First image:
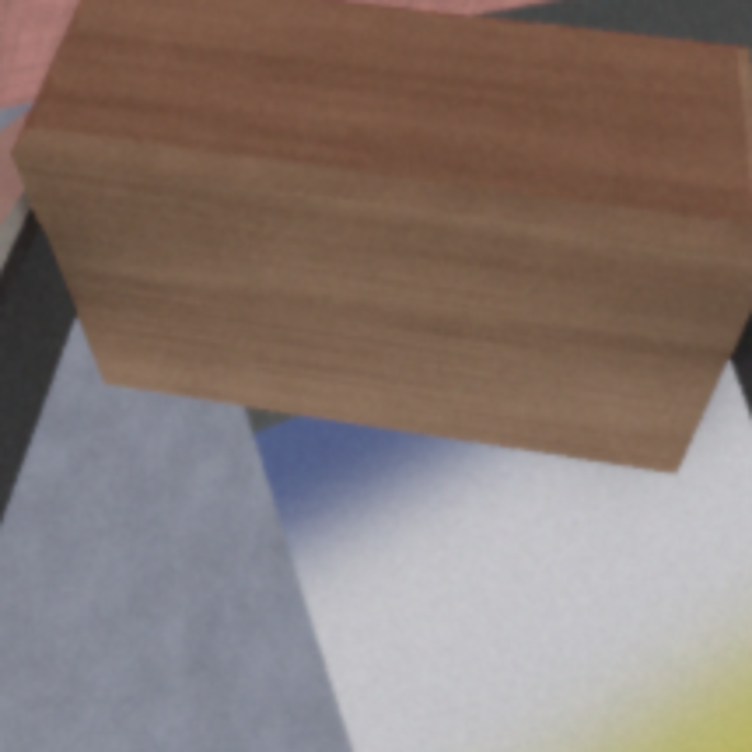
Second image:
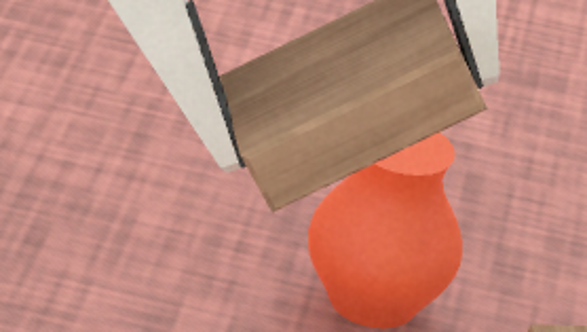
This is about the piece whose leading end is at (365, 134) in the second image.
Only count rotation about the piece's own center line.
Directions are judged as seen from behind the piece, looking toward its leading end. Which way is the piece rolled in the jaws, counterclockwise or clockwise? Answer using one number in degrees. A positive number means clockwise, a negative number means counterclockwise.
+8
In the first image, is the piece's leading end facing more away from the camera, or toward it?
away
